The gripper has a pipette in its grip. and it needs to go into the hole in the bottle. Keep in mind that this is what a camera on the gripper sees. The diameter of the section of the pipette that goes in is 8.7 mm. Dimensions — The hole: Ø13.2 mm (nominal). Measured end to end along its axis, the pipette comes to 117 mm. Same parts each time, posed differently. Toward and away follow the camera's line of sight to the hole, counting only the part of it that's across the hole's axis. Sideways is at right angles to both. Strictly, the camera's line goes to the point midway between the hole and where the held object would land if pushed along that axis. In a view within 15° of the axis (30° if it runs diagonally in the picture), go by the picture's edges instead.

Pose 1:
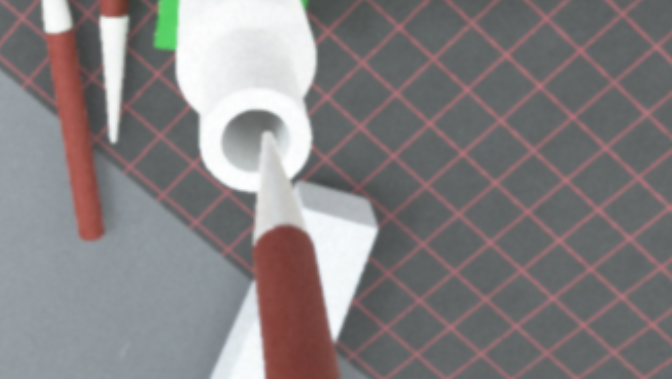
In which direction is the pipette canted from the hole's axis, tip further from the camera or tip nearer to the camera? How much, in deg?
nearer, 3 deg

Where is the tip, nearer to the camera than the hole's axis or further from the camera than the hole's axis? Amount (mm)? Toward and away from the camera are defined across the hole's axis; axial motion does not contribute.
nearer, 4.4 mm

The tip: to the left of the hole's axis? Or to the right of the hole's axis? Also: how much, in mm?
right, 2.3 mm
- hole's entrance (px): [255, 141]
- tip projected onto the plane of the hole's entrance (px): [264, 117]

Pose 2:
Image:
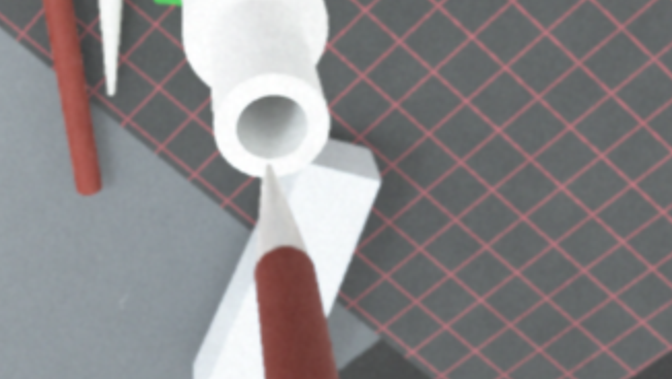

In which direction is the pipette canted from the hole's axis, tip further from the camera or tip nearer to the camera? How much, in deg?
further, 5 deg

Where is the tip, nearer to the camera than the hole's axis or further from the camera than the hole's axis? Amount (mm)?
further, 5.1 mm

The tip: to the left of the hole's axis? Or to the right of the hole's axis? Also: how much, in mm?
left, 1.7 mm
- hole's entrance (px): [271, 127]
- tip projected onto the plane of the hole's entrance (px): [266, 154]

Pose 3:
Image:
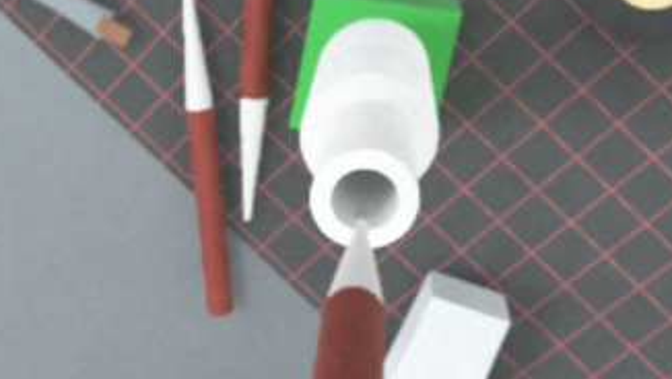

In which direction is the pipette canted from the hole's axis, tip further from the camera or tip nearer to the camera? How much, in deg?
0 deg

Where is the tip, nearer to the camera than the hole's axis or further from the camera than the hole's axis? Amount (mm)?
nearer, 1.7 mm

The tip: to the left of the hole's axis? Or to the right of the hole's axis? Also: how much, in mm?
left, 0.2 mm
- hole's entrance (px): [364, 200]
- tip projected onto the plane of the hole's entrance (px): [363, 191]

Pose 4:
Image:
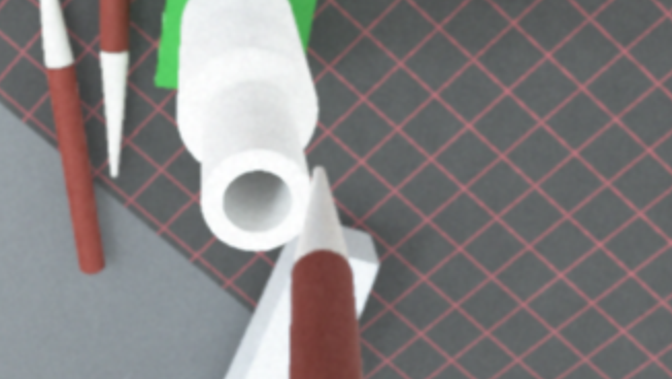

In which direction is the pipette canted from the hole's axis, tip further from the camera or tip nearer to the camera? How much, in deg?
further, 1 deg

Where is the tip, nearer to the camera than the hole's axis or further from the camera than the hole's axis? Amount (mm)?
nearer, 5.8 mm

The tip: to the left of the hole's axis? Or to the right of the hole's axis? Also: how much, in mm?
right, 11.8 mm
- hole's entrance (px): [257, 202]
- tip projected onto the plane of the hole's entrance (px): [316, 161]

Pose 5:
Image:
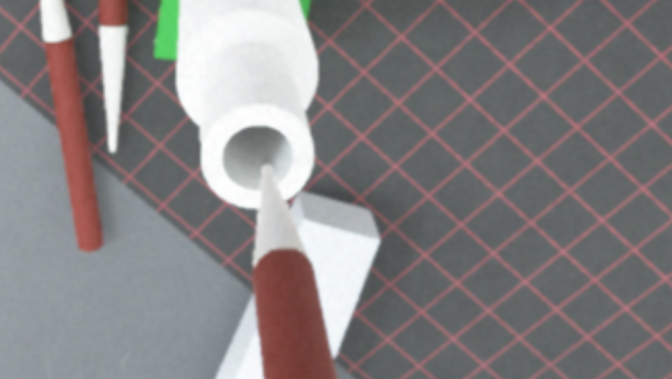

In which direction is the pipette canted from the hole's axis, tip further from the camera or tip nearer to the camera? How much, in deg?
0 deg

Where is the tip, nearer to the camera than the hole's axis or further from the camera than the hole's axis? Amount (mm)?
further, 0.5 mm

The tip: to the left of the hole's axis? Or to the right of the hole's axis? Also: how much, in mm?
right, 1.4 mm
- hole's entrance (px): [257, 158]
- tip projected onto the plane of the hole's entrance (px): [265, 159]

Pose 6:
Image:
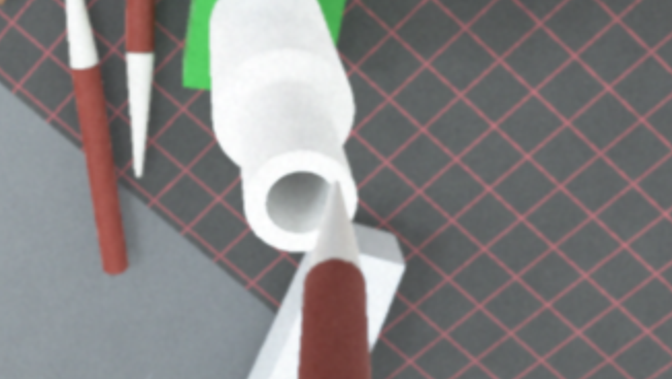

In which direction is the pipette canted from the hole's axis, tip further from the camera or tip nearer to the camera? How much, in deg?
further, 3 deg

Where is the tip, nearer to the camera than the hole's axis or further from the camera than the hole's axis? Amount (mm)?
nearer, 4.7 mm

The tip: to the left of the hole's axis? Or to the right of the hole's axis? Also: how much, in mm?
right, 6.9 mm
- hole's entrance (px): [300, 202]
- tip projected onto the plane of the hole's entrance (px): [332, 171]

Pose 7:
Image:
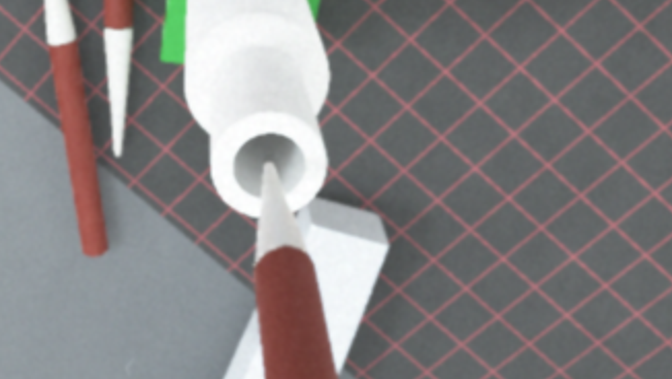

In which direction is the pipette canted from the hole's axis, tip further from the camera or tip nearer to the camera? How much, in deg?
0 deg

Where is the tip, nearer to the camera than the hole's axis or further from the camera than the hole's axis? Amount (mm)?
0.0 mm

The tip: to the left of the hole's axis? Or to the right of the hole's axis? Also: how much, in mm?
0.0 mm
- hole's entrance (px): [268, 166]
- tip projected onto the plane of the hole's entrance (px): [268, 166]

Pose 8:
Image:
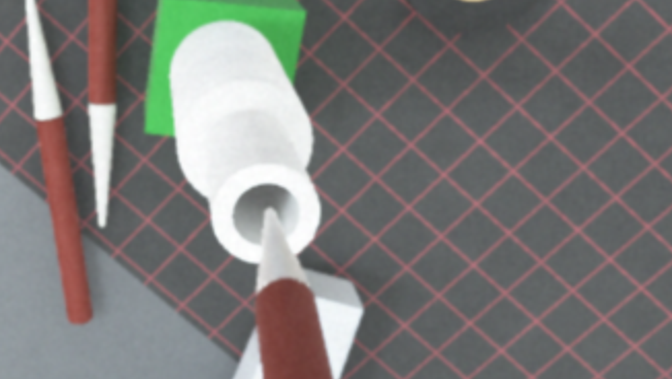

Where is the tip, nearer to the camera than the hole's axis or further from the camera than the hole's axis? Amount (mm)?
nearer, 4.3 mm
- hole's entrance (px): [266, 215]
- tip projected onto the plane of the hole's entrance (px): [264, 193]
